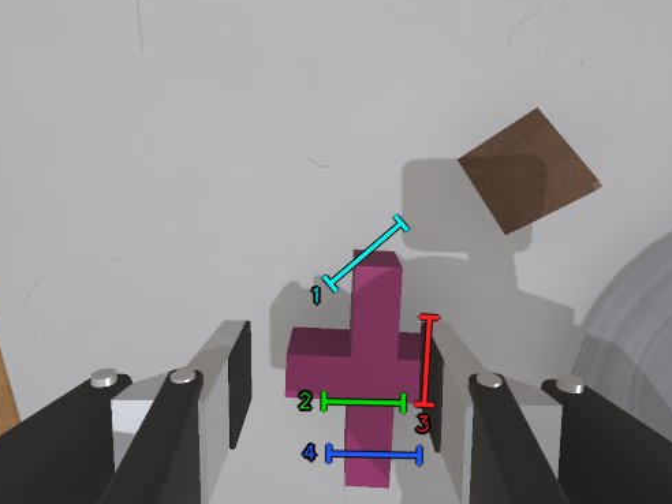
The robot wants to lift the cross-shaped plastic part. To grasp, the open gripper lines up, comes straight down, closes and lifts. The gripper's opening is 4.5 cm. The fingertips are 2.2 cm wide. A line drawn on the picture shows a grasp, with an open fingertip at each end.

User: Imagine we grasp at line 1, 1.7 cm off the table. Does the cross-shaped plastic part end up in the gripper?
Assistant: No.
